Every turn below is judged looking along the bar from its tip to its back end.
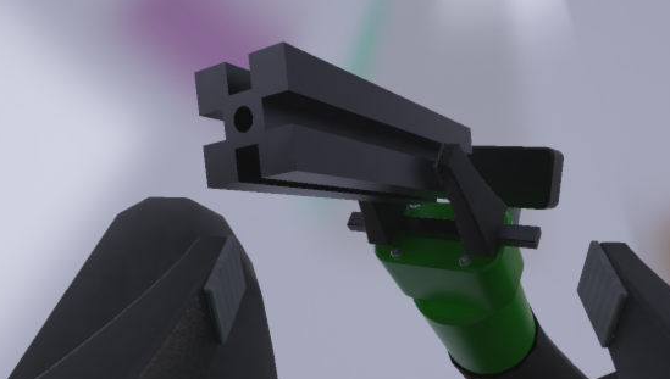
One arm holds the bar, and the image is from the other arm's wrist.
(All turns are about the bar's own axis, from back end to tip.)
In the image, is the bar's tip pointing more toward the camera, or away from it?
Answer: Toward

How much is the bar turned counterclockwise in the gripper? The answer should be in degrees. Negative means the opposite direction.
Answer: 11
